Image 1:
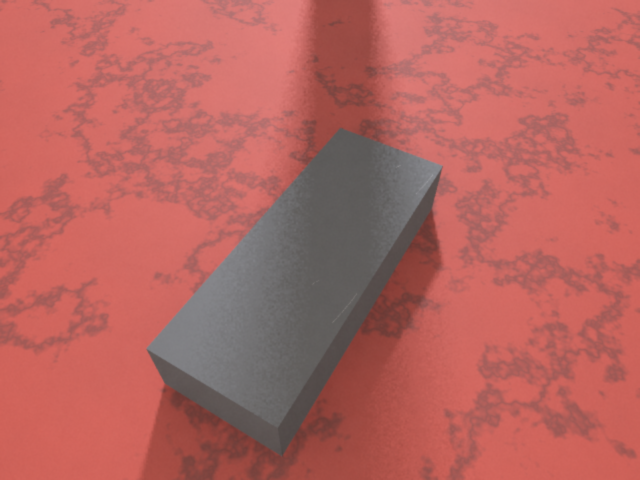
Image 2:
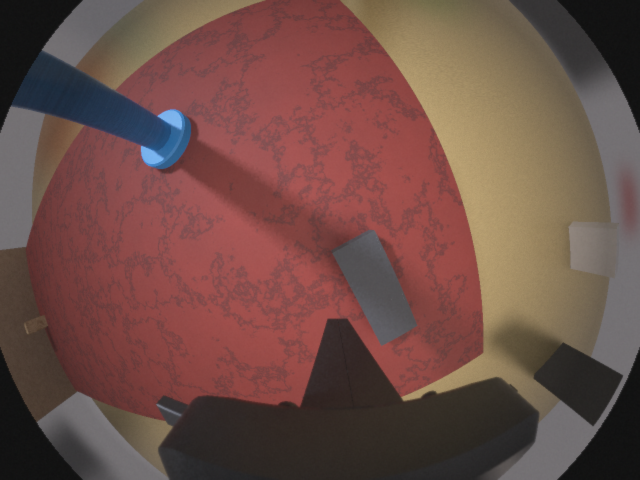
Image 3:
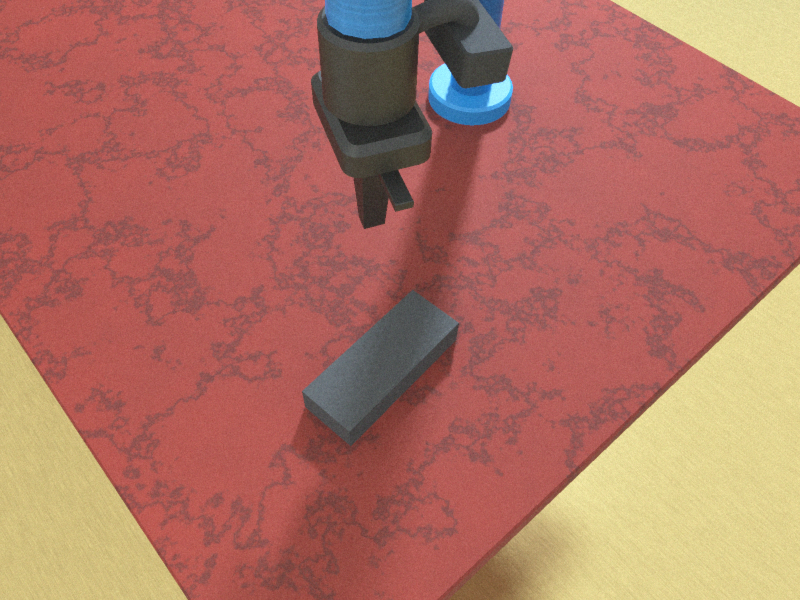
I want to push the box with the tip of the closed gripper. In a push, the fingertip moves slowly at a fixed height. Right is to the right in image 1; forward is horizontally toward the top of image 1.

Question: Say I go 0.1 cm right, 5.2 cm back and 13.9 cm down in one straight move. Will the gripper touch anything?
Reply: Yes
